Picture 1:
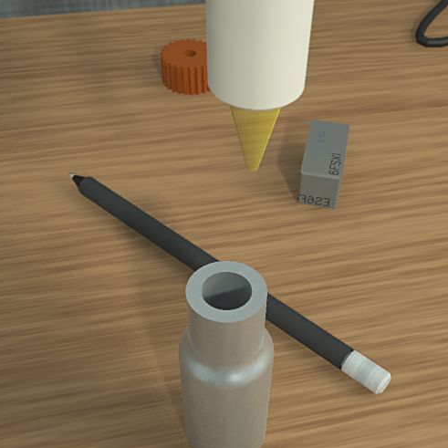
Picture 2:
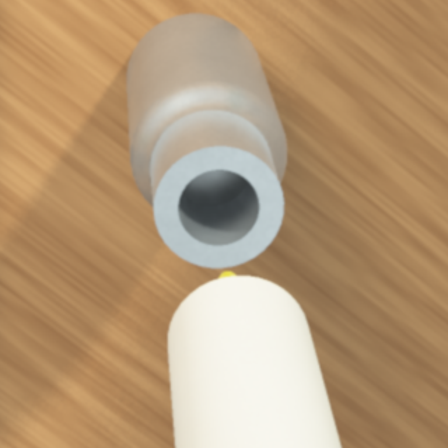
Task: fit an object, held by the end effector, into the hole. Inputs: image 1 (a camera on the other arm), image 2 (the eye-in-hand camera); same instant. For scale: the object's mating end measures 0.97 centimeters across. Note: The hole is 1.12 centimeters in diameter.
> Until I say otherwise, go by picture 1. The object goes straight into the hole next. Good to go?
Not yet. Move the object 4.4 mm left and 1.5 mm away from the camera. Then slide it straight in.
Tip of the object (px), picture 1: (252, 167)
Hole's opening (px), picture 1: (226, 290)
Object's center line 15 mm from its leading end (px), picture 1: (255, 89)
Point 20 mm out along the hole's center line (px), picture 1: (227, 222)
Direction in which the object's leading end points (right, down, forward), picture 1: [-0.05, 0.62, 0.79]
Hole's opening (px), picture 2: (218, 208)
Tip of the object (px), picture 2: (227, 279)
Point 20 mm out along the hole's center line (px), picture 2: (229, 265)
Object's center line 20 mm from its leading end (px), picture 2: (241, 356)
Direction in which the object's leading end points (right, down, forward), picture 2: [0.00, -0.34, 0.94]
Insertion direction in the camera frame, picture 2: [0.00, -0.34, 0.94]
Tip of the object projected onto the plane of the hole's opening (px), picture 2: (209, 177)
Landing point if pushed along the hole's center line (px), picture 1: (246, 296)
